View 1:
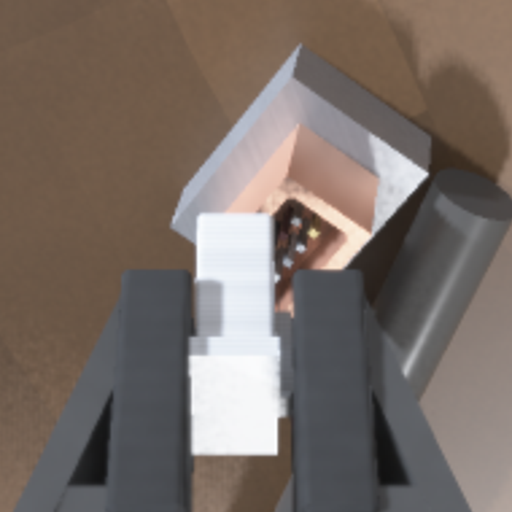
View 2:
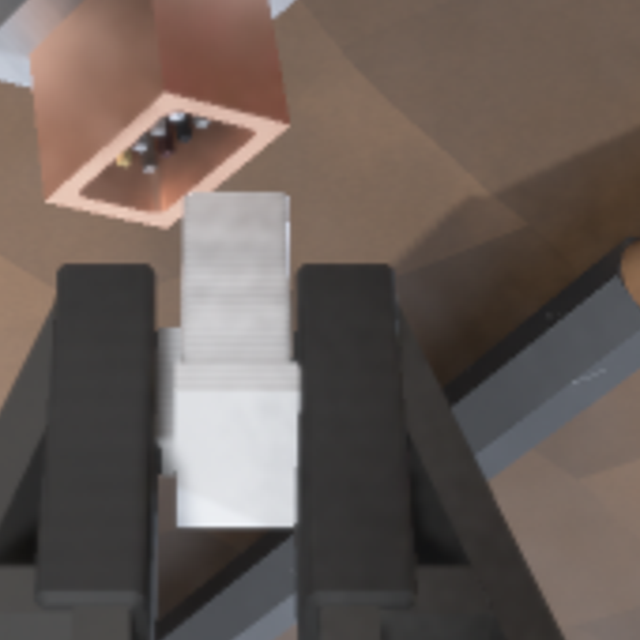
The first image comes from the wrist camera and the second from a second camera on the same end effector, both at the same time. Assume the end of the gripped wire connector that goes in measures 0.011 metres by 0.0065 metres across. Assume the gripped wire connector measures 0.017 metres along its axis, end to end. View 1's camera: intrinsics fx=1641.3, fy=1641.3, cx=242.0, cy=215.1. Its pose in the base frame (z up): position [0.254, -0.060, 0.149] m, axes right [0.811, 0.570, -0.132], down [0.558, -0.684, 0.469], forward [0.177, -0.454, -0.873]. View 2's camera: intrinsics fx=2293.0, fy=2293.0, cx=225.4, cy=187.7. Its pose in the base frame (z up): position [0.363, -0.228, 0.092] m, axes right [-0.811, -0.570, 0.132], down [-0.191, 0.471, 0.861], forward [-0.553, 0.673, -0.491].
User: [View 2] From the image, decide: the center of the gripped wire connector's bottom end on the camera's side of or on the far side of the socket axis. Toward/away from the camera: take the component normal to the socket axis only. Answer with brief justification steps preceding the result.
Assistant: View 2: tip at (235, 251), socket at (165, 164)
View 1: tip at (235, 256), socket at (283, 257)
Let g be the gap along the axis, d the offset away from view 2's camera, and s the offset to the right in view 2
s ≈ 3.5 mm
In view 2 it looks 6.1 mm out along the axis: 0.86 g + 0.5 d - 0.01 s = 6.1
In view 1 it looks 0.8 mm out along the axis: 0.5 g - 0.84 d + 0.21 s = 0.8
Solving: g = 5.3 mm, d = 3.1 mm
Answer: Far side
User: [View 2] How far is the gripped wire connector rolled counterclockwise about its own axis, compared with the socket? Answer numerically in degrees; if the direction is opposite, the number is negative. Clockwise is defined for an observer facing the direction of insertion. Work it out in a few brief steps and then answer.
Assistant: Across its tip, its midline runs from (183, 251) to (286, 251)
Matched to the socket, that would run from (192, 230) to (277, 271)
So it's rolled about 34° counterclockwise
Answer: 34
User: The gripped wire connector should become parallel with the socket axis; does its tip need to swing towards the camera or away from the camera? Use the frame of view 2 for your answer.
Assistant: Towards
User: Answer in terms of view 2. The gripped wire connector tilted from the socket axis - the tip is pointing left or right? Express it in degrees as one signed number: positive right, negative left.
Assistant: 6
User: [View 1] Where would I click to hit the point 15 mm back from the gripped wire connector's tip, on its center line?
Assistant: (235, 388)
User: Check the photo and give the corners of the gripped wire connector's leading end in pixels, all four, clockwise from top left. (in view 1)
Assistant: (197, 211), (273, 211), (271, 298), (199, 298)
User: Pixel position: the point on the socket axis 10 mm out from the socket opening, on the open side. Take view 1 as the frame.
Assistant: (271, 315)
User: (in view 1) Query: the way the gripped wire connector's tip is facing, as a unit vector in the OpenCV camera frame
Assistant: [0.00, -0.70, 0.72]
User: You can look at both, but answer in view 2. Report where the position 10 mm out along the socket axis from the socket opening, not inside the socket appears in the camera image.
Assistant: (185, 304)
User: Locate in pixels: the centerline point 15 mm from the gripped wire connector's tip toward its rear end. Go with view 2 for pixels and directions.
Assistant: (236, 435)
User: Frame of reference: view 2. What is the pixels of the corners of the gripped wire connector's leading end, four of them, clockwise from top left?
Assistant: (182, 188), (288, 188), (285, 310), (185, 310)
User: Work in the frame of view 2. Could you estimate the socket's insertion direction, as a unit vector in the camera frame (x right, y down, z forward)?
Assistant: [-0.13, -0.86, 0.49]
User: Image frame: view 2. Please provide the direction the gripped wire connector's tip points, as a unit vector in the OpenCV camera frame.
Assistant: [0.00, -0.70, 0.72]
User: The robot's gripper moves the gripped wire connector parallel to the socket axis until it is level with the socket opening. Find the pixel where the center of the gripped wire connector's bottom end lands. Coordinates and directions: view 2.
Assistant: (224, 179)
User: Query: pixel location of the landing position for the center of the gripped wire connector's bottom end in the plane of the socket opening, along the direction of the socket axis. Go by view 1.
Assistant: (243, 227)
